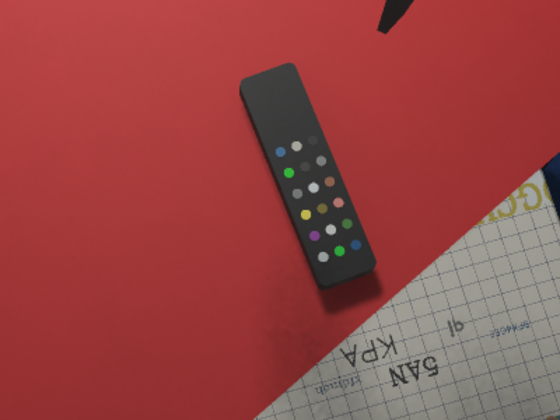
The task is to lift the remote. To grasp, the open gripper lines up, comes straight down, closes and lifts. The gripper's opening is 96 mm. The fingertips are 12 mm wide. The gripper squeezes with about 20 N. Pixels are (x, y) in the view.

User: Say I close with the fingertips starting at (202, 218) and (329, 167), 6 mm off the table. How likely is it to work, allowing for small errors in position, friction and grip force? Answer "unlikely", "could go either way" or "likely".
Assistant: unlikely
